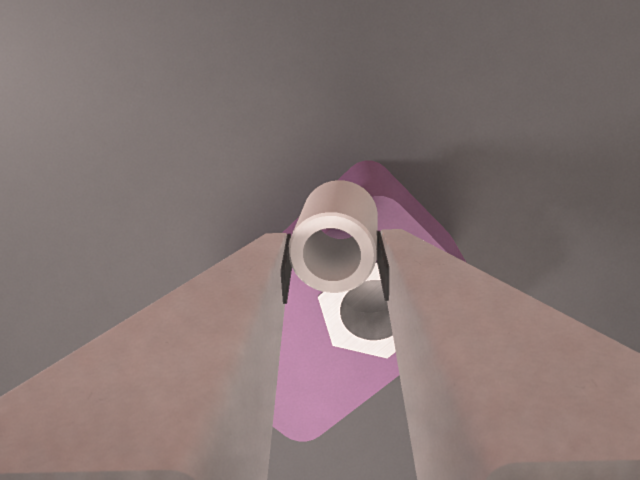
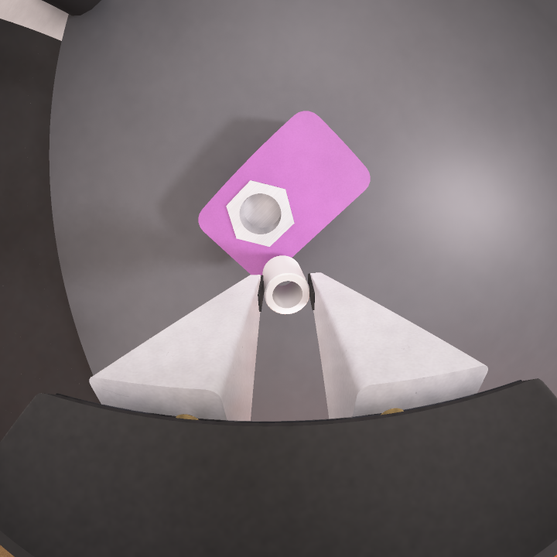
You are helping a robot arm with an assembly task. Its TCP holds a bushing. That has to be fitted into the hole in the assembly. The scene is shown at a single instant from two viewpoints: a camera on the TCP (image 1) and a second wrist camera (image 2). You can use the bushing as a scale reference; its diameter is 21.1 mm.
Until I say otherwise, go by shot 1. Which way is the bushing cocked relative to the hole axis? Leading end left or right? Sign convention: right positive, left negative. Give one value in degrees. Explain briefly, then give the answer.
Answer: Leading end at (340, 216)
20 mm back along its center line: (334, 244)
If it were straight, that would be at (342, 244)
The difference has a component of 8.1 px left
At about 4.04 px/mm, that's 8.1 / 4.04 = 2.0 mm
Its back end leans asin(2.0 / 20) = 6° that way, so its leading end points right
Answer: +6
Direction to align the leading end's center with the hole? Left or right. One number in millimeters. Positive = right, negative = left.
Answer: +6.6
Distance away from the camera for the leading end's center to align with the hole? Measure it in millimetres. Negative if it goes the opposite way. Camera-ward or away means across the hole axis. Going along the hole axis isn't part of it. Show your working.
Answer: Leading end at (340, 216), hole at (374, 310)
Gap along the axis ≈ 2.7 mm
Pushed straight in, it lands at (339, 213)
Its miss has a component of 101.2 px closer to the camera
Scale that way ≈ 3.01 px/mm
Offset = 101.2 / 3.01 = 33.6 mm
Answer: +33.6
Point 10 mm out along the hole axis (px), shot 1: (377, 328)
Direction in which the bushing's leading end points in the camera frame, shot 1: [0.11, -0.39, 0.91]
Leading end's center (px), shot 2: (281, 274)
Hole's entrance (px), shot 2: (260, 214)
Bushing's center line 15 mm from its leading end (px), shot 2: (284, 285)
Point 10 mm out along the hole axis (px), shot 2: (258, 217)
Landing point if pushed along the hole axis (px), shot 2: (281, 272)
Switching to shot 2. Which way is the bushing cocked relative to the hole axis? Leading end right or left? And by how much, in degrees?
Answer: 6° left
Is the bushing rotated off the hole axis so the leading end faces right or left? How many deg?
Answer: 6° left
